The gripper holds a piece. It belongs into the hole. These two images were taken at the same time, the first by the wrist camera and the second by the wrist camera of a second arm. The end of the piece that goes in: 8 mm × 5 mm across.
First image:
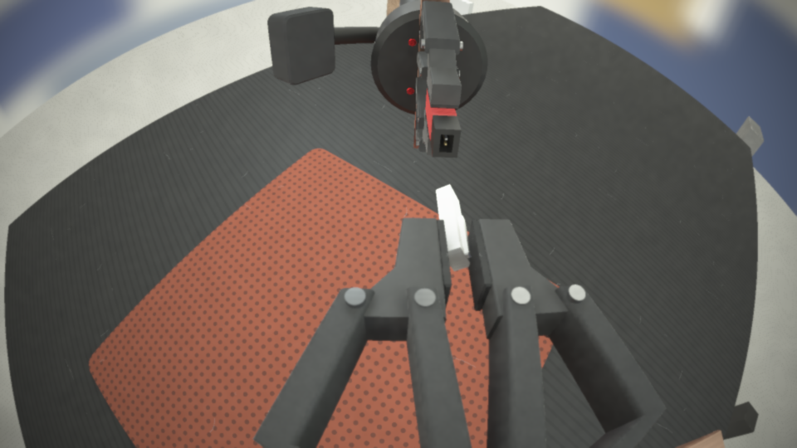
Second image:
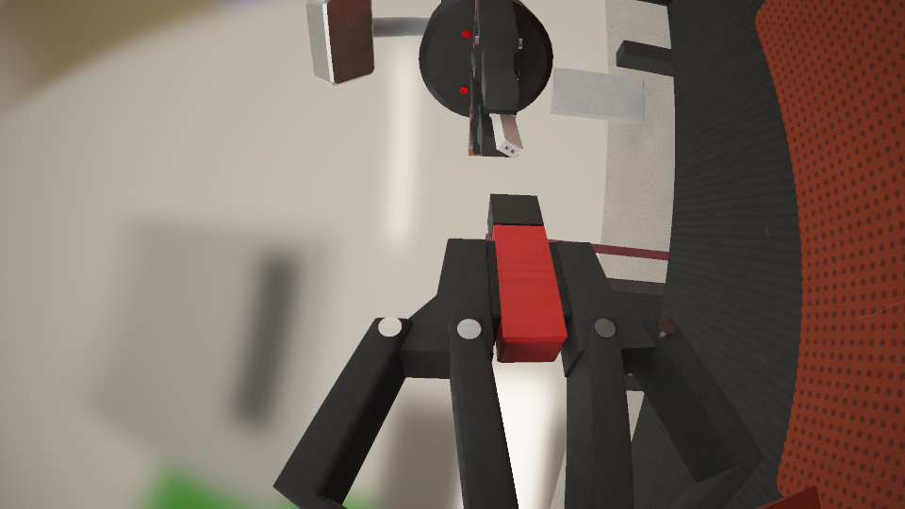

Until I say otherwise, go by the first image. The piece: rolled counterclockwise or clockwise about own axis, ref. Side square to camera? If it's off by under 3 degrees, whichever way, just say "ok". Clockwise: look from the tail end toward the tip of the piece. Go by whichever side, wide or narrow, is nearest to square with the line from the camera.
counterclockwise
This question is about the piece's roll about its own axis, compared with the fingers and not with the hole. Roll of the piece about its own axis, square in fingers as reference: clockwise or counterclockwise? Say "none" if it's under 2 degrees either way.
counterclockwise
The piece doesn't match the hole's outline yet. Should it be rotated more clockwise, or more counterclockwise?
It should be rotated more clockwise.
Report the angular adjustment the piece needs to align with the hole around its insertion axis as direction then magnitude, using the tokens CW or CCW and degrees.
CW 29.3
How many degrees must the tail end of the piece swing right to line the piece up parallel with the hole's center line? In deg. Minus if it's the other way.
0.0
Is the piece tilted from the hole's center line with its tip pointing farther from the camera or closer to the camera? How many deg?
0.0 degrees
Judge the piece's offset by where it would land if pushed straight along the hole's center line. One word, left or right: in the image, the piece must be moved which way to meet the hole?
right
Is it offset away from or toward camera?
Away
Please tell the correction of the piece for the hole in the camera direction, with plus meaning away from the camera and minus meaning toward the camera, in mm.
-2 mm
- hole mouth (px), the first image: (446, 143)
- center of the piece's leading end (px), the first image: (447, 194)
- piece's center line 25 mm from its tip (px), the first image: (455, 251)
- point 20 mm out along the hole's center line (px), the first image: (452, 173)
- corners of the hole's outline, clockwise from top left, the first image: (440, 134), (454, 135), (451, 152), (438, 152)
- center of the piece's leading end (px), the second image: (510, 149)
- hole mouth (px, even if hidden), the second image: (511, 208)
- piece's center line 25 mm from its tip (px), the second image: (503, 118)
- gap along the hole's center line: 29 mm
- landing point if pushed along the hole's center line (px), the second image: (520, 202)
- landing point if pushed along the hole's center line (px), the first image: (439, 148)
